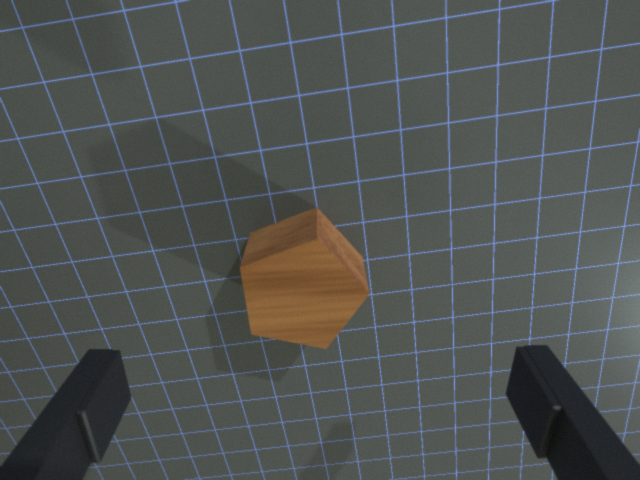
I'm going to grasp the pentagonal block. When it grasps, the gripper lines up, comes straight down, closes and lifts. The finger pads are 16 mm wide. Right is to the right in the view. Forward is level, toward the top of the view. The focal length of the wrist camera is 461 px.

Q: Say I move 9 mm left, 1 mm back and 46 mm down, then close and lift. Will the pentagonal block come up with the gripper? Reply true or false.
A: true
